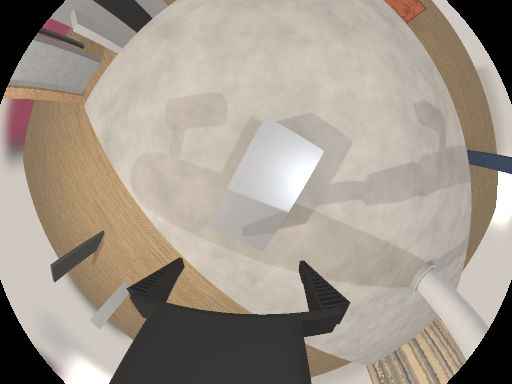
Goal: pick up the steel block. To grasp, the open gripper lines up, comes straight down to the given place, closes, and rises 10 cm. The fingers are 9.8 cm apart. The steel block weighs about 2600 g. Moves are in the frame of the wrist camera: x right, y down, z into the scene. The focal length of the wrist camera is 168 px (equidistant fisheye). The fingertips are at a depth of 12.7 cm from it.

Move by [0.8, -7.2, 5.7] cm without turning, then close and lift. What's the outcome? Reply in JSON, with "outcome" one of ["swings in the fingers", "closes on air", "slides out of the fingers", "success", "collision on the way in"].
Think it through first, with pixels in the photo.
Open fingertips: [207, 182] and [295, 180]
Their height above the table: 1.5 cm
Way in: a finger hits the steel block at [301, 191].
Answer: {"outcome": "collision on the way in"}

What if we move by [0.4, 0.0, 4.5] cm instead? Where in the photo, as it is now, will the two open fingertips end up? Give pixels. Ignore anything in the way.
[202, 247] and [292, 248]

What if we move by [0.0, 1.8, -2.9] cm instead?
[172, 296] and [306, 303]

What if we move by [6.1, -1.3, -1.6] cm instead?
[252, 260] and [373, 249]

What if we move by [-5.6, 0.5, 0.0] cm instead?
[136, 259] and [229, 272]
